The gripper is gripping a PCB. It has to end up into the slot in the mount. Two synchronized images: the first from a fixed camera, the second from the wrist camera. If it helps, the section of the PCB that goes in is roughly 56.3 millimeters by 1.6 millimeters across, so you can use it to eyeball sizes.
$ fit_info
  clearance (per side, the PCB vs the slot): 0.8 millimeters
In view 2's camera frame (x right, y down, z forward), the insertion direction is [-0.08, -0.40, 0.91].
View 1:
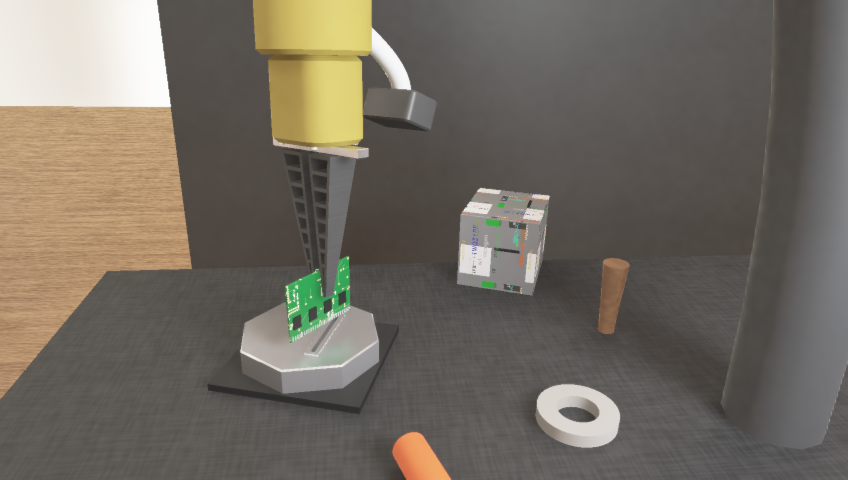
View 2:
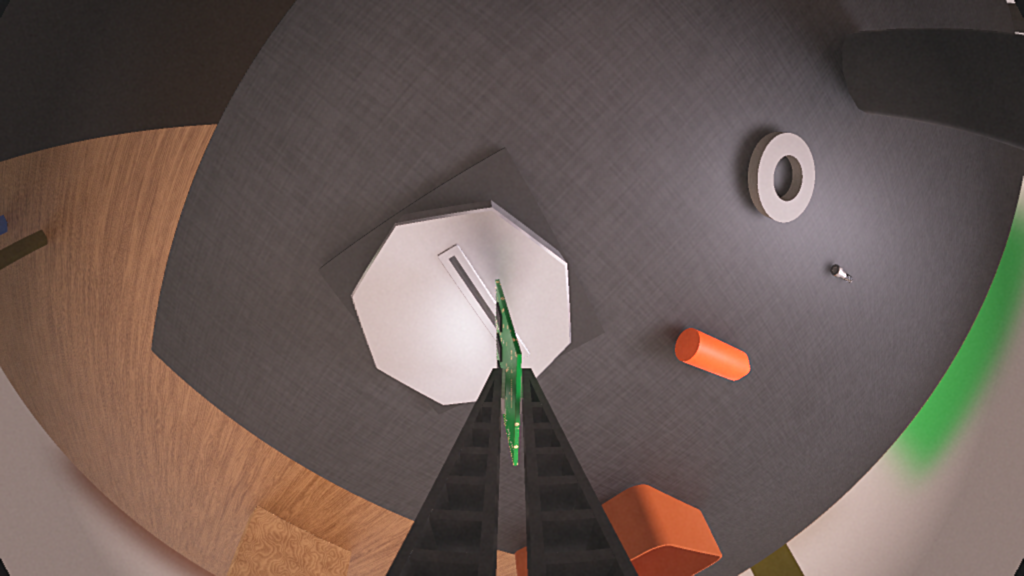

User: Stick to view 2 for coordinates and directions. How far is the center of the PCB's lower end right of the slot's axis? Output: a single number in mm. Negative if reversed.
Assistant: 4.0
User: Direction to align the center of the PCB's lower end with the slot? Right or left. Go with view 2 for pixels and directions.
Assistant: left
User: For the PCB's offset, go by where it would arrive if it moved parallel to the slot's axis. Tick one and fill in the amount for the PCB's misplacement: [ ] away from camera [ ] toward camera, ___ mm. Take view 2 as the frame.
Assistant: Away from camera, 8.5 mm
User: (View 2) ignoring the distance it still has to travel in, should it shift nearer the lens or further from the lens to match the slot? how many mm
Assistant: nearer the lens, 8.5 mm
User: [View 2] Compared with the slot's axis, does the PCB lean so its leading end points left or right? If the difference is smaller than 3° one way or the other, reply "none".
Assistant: left
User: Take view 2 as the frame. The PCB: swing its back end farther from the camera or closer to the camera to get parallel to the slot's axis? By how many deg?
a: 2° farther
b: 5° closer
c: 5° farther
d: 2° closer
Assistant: b
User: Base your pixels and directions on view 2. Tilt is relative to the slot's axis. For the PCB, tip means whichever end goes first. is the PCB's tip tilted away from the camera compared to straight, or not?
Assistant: no
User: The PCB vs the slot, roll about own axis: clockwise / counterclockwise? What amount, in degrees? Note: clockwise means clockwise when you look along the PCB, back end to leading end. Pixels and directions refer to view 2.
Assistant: 30° clockwise
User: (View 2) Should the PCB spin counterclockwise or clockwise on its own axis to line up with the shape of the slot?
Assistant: counterclockwise
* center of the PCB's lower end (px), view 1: (321, 325)
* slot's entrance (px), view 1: (326, 331)
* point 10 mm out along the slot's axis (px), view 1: (326, 319)
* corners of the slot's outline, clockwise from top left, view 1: (337, 312), (340, 313), (314, 352), (310, 351)
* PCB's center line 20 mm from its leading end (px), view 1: (319, 303)
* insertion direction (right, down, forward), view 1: [-0.03, 0.92, 0.38]
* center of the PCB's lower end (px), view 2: (497, 337)
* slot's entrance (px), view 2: (486, 309)
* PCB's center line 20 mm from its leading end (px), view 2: (504, 367)
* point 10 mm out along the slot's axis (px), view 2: (487, 320)
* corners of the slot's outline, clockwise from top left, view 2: (448, 258), (454, 255), (520, 353), (514, 356)
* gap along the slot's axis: 10.3 mm
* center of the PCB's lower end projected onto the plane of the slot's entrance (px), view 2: (496, 325)
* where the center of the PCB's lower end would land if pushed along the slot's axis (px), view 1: (321, 337)
